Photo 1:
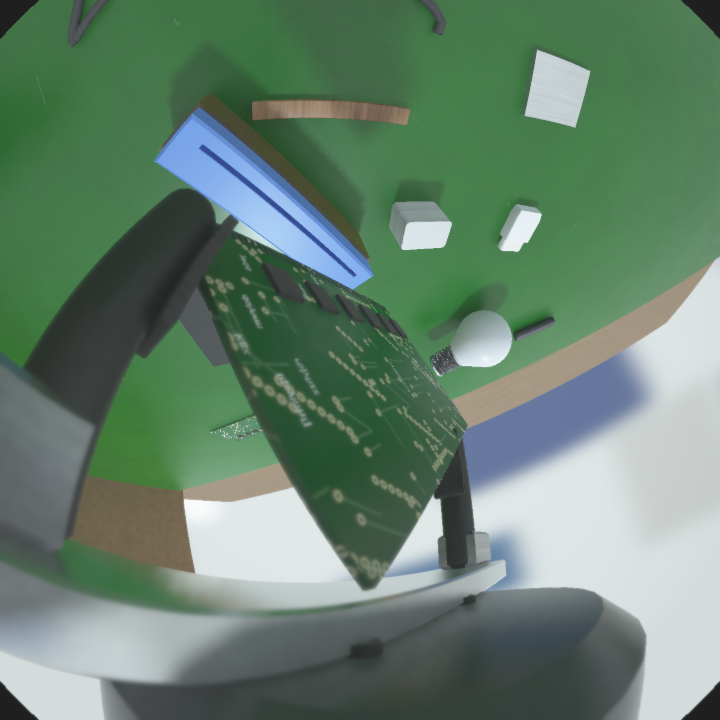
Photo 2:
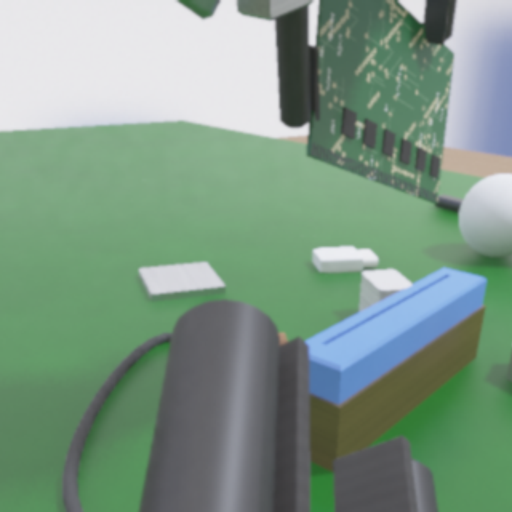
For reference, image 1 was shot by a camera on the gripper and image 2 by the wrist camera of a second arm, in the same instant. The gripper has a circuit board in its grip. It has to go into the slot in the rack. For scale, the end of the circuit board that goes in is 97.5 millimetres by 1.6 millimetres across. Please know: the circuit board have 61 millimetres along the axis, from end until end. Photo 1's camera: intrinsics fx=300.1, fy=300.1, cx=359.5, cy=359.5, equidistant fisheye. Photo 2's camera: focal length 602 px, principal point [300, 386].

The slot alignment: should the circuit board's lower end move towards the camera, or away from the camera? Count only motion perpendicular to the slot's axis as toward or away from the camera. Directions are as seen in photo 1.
Away
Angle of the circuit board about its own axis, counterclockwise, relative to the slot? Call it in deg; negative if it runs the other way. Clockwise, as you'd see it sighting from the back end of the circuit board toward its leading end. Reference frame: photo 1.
+1
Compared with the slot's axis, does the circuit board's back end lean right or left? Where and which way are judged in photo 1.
Right
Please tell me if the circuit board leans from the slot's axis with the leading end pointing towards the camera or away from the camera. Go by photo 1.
Towards
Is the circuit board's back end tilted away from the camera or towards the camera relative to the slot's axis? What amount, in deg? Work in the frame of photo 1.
Away, 11 degrees
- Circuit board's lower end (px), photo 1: [324, 277]
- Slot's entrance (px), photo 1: [291, 219]
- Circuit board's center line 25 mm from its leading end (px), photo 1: [370, 344]
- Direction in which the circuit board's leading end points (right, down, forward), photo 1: [-0.53, -0.80, 0.28]
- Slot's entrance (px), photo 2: [394, 304]
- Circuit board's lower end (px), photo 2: [383, 184]
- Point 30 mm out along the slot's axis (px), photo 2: [402, 230]
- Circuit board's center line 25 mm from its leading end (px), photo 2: [390, 112]
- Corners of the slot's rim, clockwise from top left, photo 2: [324, 340], [444, 275], [448, 276], [329, 342]
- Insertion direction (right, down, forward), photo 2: [-0.03, 0.87, 0.49]
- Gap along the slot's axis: 46.1 mm
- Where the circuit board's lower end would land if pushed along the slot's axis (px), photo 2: [372, 300]
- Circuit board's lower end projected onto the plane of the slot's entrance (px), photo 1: [304, 202]
